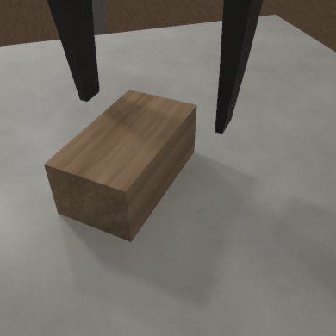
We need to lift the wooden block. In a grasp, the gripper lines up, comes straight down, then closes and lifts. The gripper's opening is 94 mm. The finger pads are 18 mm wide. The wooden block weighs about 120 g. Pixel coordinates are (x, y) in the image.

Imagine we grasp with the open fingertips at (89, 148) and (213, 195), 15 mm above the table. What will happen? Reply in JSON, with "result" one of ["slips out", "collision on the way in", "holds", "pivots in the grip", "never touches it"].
{"result": "holds"}
